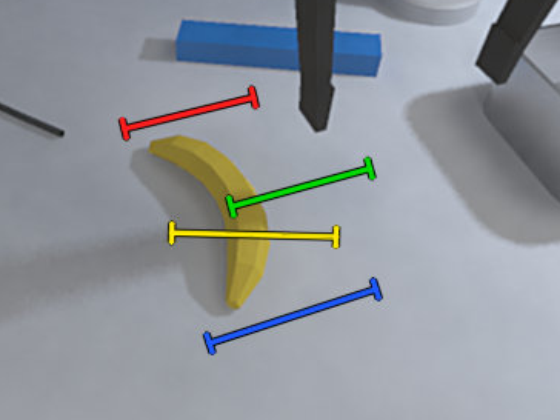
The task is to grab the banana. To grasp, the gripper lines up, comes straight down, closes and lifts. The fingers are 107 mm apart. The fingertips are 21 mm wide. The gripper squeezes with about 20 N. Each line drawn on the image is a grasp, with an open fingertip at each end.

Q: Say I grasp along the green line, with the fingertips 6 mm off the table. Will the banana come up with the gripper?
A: No
